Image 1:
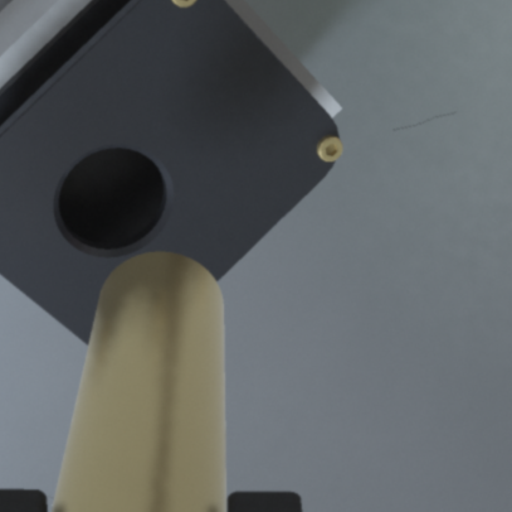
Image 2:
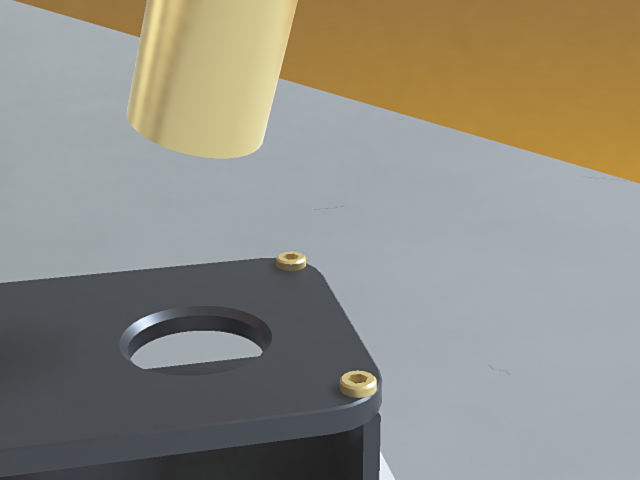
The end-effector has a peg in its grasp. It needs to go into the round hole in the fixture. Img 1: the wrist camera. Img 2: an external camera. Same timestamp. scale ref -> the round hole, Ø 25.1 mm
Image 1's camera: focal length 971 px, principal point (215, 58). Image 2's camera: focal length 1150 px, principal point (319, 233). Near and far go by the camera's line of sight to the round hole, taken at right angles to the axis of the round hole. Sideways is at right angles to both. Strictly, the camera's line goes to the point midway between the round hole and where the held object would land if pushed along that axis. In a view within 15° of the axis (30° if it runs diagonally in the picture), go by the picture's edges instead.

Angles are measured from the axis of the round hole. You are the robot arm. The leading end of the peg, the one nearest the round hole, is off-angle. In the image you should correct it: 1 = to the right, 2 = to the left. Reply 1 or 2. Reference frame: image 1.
2

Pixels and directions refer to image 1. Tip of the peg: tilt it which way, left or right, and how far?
15° to the left

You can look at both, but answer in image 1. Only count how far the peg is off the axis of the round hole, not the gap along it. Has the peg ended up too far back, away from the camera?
Yes

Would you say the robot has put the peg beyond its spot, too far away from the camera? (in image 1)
Yes
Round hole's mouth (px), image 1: (114, 201)
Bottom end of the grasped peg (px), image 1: (161, 308)
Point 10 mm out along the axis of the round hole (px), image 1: (122, 220)
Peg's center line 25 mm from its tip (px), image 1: (153, 386)
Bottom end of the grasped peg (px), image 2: (195, 124)
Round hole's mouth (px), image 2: (196, 338)
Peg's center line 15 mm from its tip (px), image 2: (212, 45)
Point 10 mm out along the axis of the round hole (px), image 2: (193, 288)
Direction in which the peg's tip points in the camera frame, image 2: [-0.24, 0.85, 0.48]
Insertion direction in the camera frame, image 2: [0.00, 0.93, 0.37]
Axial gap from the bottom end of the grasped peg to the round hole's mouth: 38.9 mm
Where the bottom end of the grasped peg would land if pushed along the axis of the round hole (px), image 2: (204, 324)
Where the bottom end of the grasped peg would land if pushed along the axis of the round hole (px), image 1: (123, 223)

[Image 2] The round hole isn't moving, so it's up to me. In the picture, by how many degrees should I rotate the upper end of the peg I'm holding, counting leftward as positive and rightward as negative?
13°

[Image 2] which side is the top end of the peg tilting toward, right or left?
right
